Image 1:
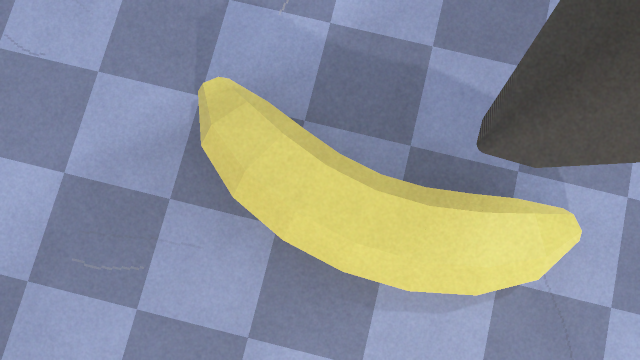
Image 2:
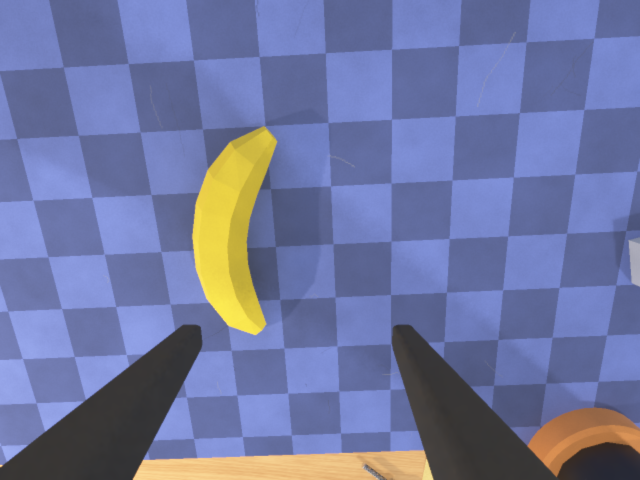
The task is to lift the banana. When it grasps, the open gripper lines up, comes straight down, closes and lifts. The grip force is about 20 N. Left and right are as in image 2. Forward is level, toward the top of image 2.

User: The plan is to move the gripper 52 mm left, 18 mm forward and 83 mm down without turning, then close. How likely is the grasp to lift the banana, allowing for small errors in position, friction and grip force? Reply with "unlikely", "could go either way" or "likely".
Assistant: could go either way

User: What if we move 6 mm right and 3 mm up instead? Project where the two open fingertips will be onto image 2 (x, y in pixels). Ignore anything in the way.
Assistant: [214, 339] and [408, 339]

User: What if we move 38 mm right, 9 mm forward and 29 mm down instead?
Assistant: [299, 287] and [462, 287]

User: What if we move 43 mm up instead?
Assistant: [153, 414] and [420, 415]

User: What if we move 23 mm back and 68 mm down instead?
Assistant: [241, 311] and [368, 311]
